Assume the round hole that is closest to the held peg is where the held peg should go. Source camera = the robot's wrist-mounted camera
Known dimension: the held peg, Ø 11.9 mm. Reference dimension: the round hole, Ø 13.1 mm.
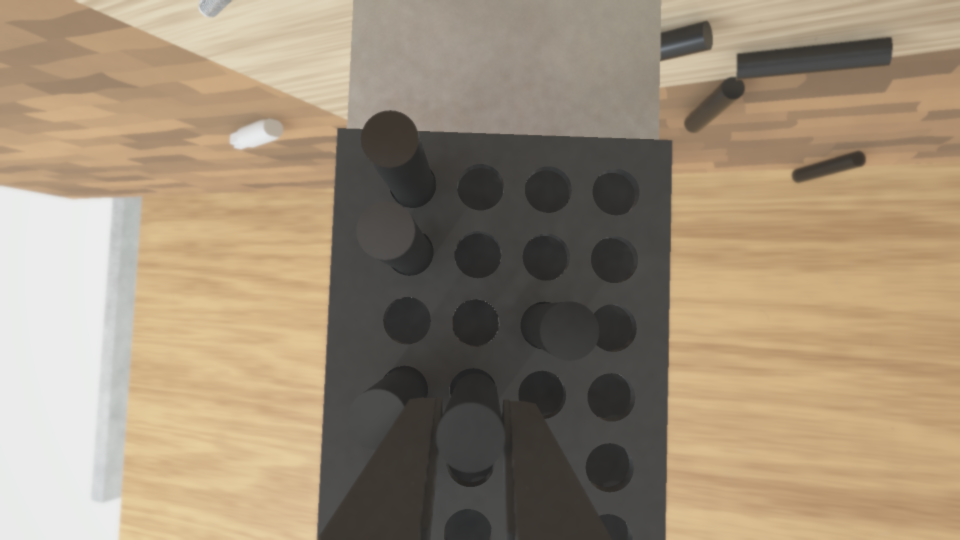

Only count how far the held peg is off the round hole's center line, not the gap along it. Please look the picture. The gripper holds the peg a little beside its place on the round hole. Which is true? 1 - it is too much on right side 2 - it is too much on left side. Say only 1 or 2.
1
